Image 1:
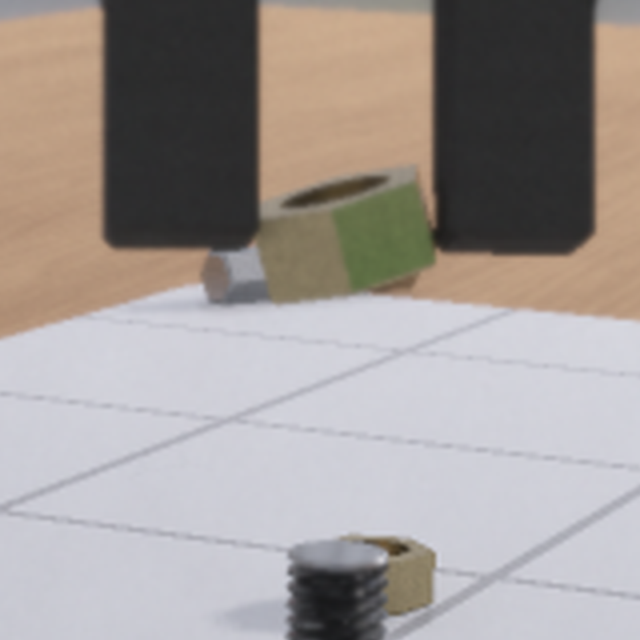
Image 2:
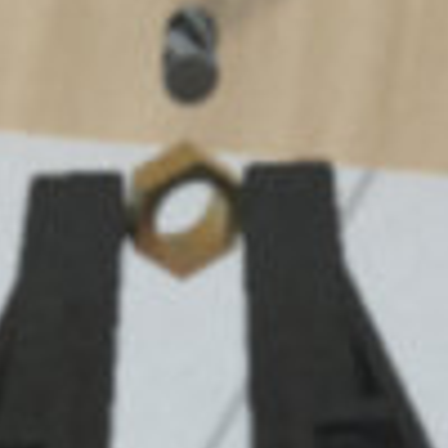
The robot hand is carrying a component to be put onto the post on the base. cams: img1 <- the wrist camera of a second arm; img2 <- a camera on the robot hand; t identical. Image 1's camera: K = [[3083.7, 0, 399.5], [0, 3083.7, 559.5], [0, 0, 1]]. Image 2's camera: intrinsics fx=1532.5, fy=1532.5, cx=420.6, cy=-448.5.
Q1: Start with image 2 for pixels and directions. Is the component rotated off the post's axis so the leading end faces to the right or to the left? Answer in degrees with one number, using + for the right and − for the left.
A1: -16

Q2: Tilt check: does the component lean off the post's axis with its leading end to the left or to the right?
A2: left

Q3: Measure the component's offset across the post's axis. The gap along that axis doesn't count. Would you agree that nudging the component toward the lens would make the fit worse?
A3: No

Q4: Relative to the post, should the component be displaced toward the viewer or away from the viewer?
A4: Toward the viewer

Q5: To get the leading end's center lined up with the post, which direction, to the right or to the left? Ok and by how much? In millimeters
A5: right, 1 mm

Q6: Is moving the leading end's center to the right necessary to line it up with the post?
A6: yes
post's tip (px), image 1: [338, 551]
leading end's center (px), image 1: [356, 277]
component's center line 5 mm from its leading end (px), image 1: [334, 193]
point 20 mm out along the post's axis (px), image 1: [348, 199]
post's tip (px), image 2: [190, 80]
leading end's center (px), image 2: [176, 197]
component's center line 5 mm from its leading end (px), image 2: [191, 219]
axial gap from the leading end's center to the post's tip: 15 mm
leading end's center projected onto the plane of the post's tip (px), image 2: [177, 132]
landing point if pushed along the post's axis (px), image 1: [349, 529]

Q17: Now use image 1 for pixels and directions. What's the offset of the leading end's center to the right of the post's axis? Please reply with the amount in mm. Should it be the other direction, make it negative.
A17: 1

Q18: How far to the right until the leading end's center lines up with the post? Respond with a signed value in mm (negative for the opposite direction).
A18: -1
